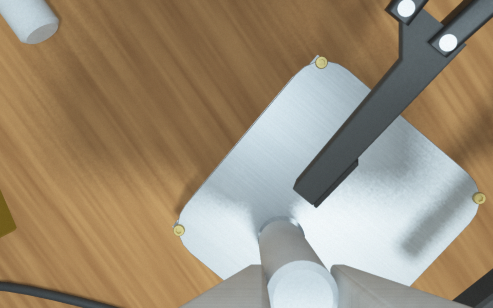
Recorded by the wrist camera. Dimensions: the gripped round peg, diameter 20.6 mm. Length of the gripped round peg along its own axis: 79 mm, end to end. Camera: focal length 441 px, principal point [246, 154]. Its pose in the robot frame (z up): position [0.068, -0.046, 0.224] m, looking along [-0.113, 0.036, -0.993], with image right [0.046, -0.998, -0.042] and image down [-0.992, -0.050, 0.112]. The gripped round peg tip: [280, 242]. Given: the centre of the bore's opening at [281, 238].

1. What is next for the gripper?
Tilt the gripped round peg's tail end 3° left and 6° to the far side, pivoting on its leading end. Then slide it straight in.
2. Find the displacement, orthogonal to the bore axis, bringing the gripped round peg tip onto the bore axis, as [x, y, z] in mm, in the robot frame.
[0.0, -0.4, 0.0]
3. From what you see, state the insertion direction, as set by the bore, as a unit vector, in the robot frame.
[0.00, 0.00, -1.00]
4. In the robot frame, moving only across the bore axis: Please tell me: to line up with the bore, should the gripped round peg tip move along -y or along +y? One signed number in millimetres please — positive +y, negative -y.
-0.4
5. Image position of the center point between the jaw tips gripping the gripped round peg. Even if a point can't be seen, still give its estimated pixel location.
[297, 280]
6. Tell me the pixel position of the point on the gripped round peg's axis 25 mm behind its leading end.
[285, 254]
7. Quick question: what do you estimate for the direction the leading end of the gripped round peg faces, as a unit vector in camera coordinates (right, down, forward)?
[0.00, 0.00, 1.00]
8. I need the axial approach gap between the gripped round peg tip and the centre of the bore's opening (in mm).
5.3
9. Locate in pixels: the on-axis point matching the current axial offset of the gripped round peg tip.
[281, 242]
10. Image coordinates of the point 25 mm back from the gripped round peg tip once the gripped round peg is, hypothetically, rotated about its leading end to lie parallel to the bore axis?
[283, 261]
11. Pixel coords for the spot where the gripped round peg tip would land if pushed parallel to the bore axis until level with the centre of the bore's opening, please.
[280, 238]
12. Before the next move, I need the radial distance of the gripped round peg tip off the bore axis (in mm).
0.4
